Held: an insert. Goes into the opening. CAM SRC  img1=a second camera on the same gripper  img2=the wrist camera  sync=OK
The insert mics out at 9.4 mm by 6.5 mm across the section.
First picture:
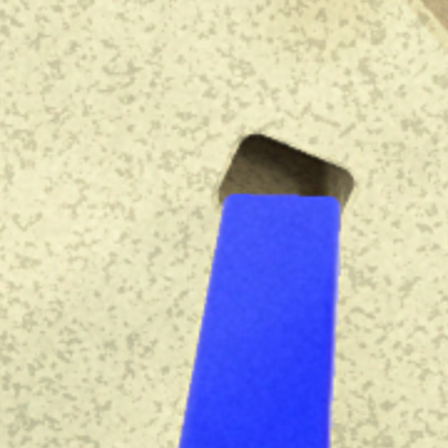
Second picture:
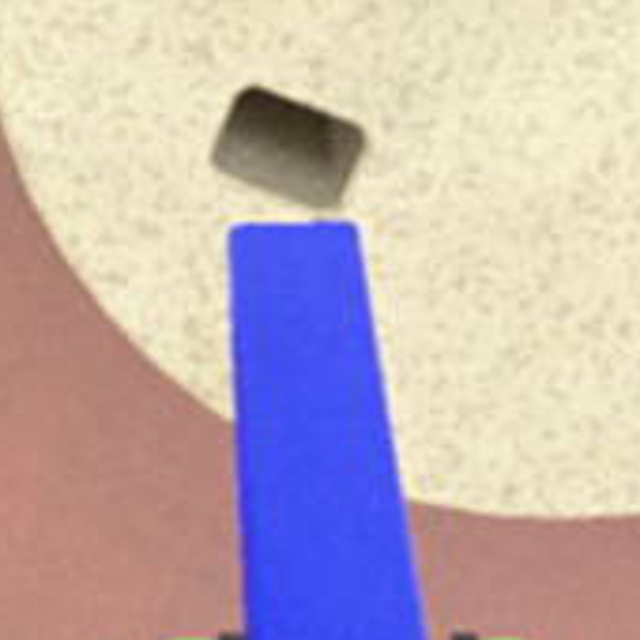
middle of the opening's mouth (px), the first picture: (285, 191)
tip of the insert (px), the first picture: (281, 231)
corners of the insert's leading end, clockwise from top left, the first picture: (223, 192), (340, 195), (339, 270), (223, 266)
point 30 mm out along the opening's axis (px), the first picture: (281, 349)
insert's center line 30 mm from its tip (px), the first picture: (261, 405)
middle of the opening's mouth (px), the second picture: (288, 151)
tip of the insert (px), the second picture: (293, 261)
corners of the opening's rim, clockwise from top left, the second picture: (242, 81), (374, 133), (333, 220), (203, 170)
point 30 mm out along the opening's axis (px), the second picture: (293, 329)
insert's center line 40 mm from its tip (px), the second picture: (326, 573)
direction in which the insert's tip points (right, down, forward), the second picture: [-0.07, -0.34, 0.94]
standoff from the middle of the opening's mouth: 14.2 mm
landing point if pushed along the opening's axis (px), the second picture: (291, 182)
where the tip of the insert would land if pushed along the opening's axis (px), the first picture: (283, 164)
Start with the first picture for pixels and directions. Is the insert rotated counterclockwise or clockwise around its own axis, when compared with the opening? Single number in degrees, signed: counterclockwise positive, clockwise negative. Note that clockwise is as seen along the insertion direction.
24
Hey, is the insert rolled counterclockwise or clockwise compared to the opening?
counterclockwise
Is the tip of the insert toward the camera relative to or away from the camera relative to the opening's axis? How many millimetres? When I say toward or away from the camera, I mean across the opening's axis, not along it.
toward, 2.5 mm
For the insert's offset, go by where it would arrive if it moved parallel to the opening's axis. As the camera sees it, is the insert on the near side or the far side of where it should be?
the near side
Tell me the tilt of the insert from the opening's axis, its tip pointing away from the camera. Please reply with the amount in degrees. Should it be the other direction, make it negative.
1
